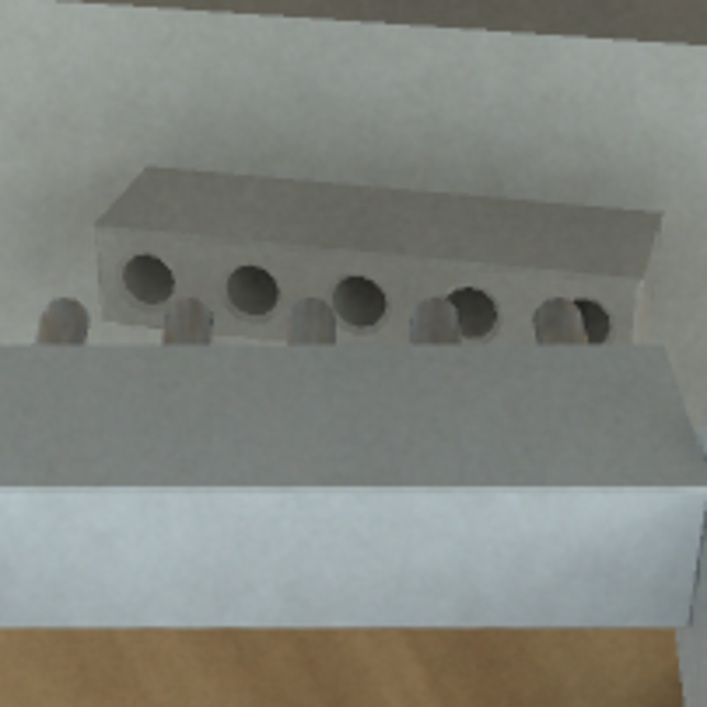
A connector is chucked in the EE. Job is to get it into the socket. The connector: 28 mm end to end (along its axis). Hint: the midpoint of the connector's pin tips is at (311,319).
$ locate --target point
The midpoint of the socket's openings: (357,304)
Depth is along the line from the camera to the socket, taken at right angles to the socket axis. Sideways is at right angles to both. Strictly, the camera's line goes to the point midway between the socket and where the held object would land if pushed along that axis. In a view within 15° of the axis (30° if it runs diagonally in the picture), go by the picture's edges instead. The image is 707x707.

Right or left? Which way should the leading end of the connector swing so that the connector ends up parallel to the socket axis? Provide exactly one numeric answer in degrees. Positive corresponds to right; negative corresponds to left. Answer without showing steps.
14
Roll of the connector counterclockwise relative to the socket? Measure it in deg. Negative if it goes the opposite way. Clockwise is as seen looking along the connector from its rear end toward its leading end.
-1
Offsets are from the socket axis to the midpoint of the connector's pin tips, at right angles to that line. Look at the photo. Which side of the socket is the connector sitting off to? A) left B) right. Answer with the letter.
A
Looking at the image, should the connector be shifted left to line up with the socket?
No
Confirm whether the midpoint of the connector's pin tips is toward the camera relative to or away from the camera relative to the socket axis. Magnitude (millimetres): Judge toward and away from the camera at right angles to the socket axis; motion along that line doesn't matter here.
3.8 mm toward
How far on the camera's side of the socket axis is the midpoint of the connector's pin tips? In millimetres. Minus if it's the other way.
3.8
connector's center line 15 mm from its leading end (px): (311,436)
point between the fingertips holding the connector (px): (311,497)
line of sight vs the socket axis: 29°
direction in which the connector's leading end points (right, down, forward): [0.00, -0.57, 0.82]
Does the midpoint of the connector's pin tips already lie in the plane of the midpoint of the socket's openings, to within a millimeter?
no
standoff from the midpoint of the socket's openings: 11.6 mm
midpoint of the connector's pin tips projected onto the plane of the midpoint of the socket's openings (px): (354,247)
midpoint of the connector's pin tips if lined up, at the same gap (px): (315,379)
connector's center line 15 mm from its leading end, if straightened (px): (244,430)
